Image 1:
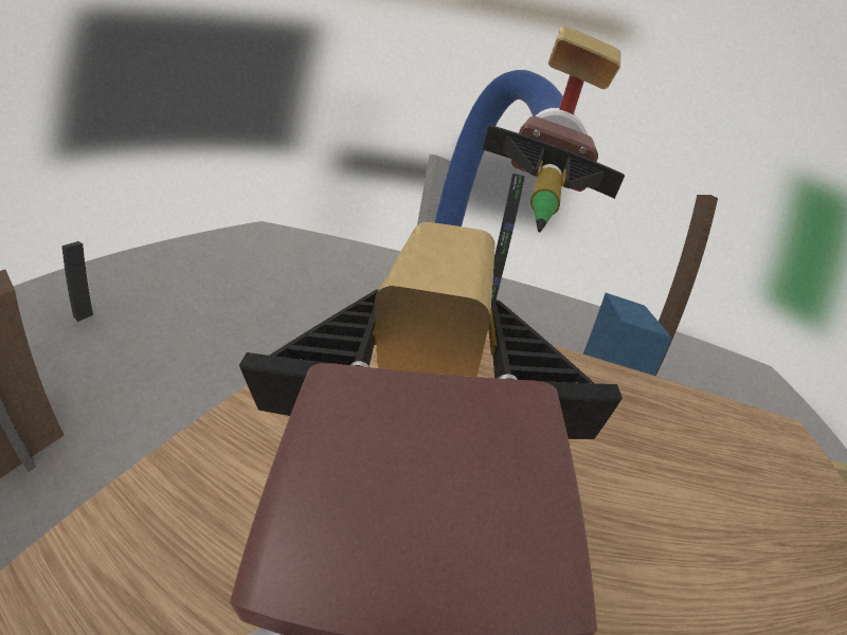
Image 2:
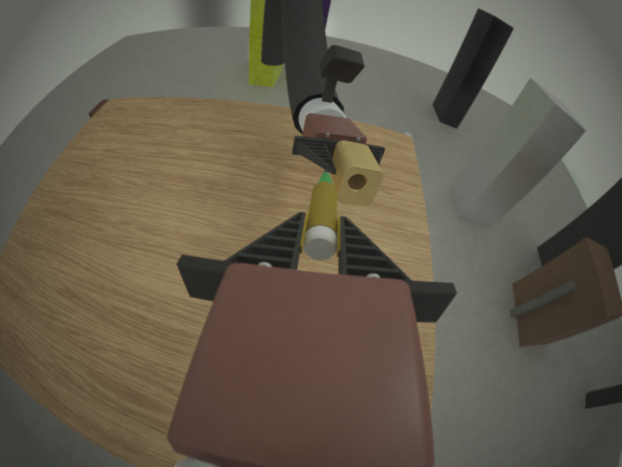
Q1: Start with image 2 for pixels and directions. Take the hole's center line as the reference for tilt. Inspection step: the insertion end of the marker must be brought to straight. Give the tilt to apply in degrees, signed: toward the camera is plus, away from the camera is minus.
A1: 9.0°
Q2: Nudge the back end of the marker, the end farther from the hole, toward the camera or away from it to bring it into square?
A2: Away from it
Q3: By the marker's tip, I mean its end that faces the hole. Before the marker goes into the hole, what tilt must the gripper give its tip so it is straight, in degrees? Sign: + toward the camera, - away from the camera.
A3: +9.0°
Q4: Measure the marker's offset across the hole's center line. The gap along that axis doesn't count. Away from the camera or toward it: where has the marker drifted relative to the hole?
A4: Toward it
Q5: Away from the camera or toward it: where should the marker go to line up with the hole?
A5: Away from it
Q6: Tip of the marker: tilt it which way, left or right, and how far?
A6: 6.1° to the left
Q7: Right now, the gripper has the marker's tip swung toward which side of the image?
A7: Right
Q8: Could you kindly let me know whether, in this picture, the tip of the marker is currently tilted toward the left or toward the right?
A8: The tip is tilted toward the right.
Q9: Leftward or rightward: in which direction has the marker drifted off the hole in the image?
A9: Leftward
